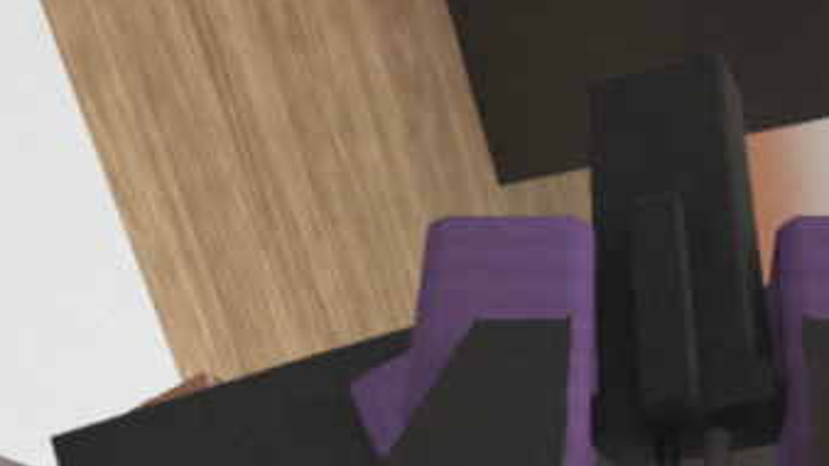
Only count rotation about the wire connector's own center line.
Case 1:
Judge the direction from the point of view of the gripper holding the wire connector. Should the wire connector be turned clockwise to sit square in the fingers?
yes
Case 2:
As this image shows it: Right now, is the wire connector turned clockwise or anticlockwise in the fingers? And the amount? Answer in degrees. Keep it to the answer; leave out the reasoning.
anticlockwise, 19.0 deg
